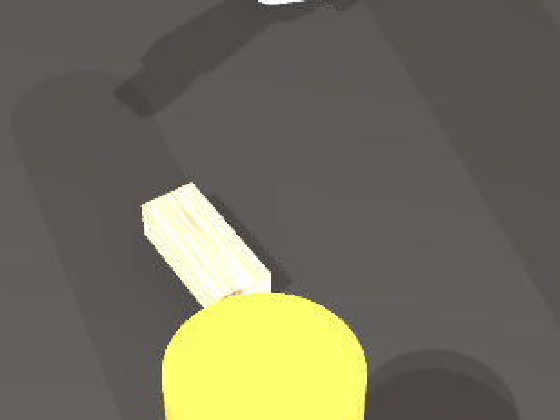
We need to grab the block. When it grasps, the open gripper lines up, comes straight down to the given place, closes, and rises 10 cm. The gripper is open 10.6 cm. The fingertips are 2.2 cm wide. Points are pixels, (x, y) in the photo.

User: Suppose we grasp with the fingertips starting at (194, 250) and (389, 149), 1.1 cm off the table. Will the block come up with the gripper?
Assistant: No
